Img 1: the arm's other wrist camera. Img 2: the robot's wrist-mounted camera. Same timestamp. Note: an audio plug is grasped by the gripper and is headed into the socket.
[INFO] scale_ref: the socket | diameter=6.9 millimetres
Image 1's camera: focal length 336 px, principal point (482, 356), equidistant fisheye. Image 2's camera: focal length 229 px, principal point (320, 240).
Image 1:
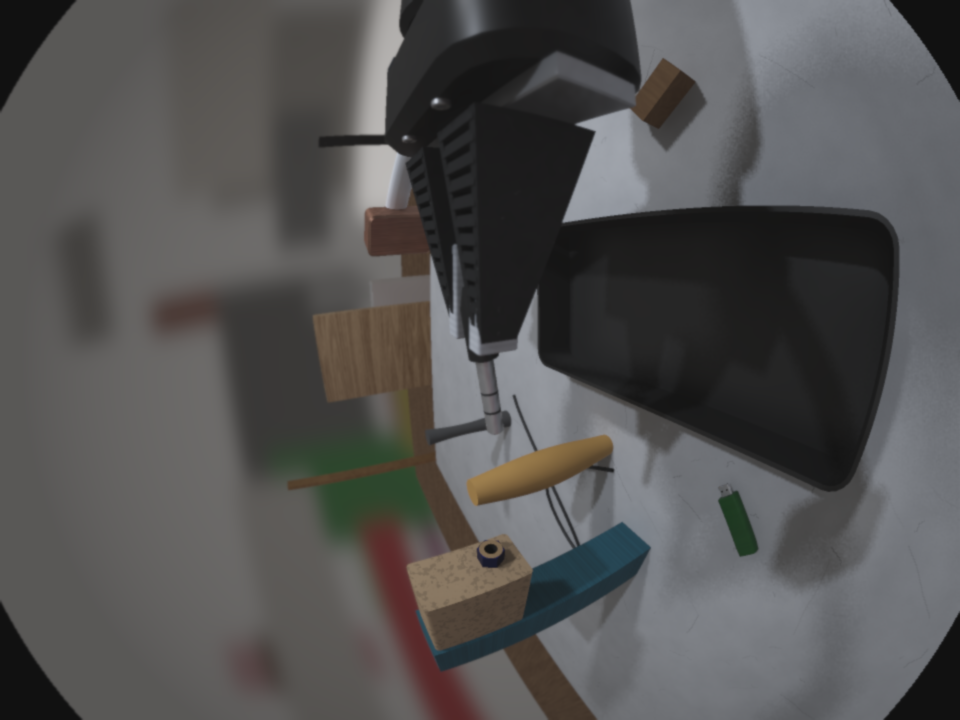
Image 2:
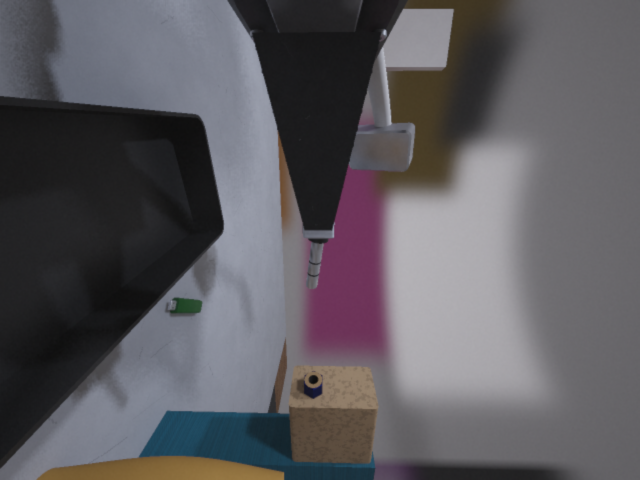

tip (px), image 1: (495, 431)
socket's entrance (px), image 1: (490, 548)
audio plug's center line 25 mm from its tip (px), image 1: (486, 370)
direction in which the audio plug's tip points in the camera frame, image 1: [0.15, 0.93, 0.33]
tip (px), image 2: (311, 286)
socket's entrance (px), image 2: (313, 379)
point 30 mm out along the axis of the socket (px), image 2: (313, 345)
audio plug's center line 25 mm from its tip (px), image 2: (316, 247)
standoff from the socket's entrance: 72.4 mm
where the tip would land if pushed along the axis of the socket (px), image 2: (312, 379)
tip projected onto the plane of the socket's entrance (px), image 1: (492, 548)
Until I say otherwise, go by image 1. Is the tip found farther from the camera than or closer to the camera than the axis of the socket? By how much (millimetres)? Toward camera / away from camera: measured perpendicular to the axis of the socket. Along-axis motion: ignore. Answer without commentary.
farther, 0.3 mm
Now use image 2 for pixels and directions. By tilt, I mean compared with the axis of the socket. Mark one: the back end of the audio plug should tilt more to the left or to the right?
left
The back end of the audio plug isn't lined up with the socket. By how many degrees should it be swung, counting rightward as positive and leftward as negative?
-7°
